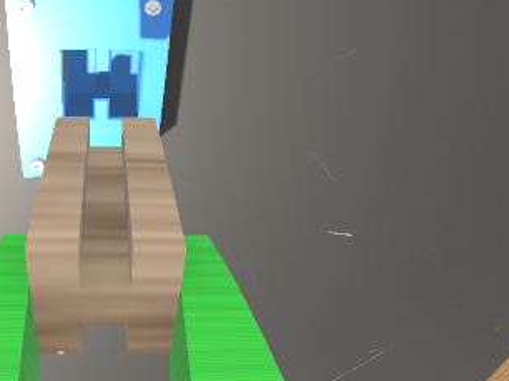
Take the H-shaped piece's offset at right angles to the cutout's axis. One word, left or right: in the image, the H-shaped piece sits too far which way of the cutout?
right

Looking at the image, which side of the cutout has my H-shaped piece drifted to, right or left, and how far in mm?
Right, 1 mm

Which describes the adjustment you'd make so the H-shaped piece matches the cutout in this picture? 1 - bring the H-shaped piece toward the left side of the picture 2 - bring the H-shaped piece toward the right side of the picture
1

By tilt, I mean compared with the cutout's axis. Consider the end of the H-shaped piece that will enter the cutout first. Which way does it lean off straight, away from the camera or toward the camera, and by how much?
Away from the camera, 10°

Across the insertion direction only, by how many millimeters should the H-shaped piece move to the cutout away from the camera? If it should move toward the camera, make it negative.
+3 mm

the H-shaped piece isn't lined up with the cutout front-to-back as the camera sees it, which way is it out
forward, toward the camera
